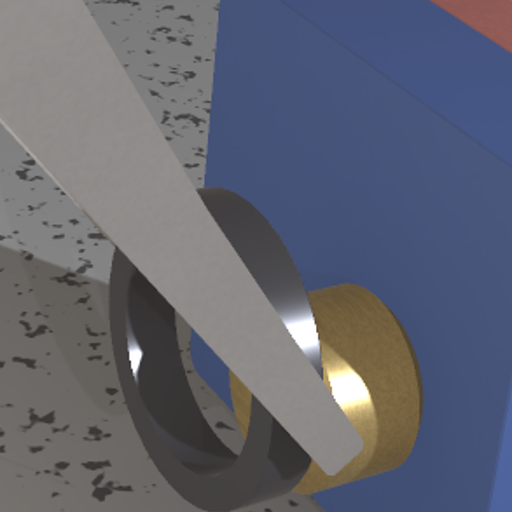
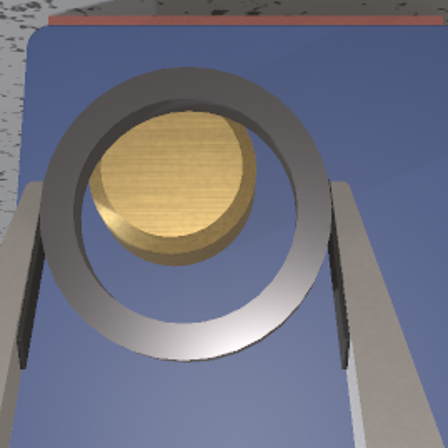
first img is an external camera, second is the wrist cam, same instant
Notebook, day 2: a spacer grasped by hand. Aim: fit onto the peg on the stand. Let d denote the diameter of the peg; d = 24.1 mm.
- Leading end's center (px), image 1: (235, 342)
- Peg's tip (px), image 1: (270, 401)
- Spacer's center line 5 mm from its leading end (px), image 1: (199, 351)
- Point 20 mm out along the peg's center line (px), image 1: (122, 440)
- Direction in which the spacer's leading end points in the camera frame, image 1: [0.83, -0.15, 0.54]
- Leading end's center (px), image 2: (188, 216)
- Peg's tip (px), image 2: (171, 165)
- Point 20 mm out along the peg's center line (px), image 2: (163, 128)
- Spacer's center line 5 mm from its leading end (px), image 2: (185, 210)
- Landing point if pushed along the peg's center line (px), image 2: (189, 221)
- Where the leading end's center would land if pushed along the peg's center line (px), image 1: (265, 335)
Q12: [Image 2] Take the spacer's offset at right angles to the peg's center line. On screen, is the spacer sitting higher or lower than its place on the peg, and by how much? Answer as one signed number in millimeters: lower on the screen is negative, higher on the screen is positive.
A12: -8.0 mm
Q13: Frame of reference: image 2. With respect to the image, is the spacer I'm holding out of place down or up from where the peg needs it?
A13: down
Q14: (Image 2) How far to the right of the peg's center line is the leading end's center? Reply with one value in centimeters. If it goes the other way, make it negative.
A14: 0.26
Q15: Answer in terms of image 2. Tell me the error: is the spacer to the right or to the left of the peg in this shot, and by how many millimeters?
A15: To the right, 2.6 millimeters
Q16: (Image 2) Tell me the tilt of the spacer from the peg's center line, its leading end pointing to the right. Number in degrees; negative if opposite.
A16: 1
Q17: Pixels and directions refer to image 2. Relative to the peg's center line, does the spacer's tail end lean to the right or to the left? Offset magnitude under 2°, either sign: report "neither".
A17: neither
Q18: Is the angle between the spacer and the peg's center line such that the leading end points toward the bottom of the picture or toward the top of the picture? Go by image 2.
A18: Up
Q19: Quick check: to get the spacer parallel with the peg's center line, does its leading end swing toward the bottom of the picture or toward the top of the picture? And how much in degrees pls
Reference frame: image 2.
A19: Down, 2°
